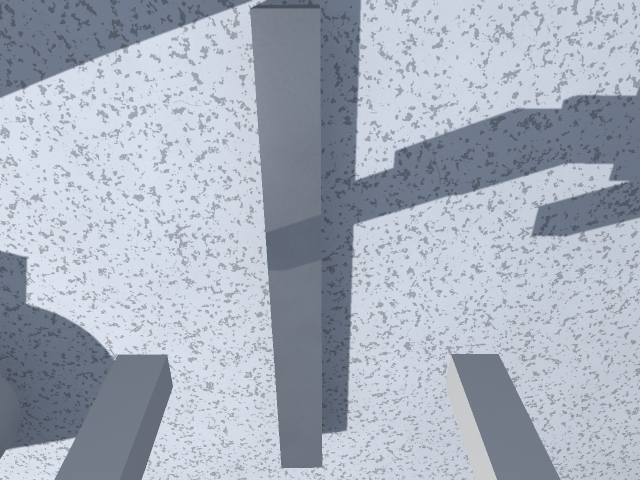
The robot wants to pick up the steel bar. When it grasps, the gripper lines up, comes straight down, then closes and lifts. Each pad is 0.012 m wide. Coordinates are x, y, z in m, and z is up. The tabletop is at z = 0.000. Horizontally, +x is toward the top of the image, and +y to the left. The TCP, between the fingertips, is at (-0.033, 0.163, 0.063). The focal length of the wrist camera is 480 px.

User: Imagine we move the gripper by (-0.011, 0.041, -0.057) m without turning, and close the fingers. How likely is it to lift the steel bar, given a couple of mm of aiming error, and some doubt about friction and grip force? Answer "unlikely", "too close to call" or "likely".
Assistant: unlikely

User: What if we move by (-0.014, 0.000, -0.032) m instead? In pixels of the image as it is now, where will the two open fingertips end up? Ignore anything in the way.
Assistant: (200, 332) and (419, 332)

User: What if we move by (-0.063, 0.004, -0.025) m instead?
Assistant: (200, 440) and (400, 440)

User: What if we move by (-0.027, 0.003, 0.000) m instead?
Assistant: (176, 430) and (427, 429)

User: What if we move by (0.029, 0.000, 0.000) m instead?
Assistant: (156, 281) and (462, 281)

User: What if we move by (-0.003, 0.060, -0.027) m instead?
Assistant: (15, 316) and (250, 316)

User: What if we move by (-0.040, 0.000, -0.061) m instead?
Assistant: (220, 336) and (400, 336)

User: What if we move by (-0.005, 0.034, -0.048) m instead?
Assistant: (114, 285) and (324, 286)
